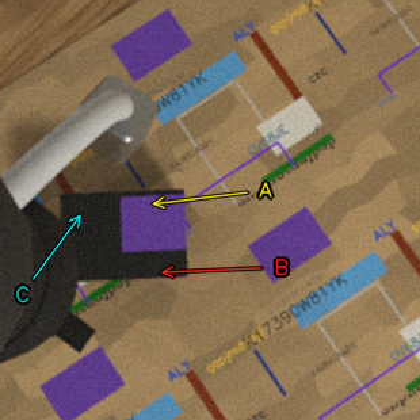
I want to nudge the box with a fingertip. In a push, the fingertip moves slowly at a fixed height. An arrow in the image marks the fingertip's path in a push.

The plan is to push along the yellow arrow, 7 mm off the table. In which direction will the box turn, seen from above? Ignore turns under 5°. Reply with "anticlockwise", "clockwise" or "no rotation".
anticlockwise

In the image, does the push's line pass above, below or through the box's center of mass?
Above it

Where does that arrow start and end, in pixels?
From [247, 192] to [153, 203]
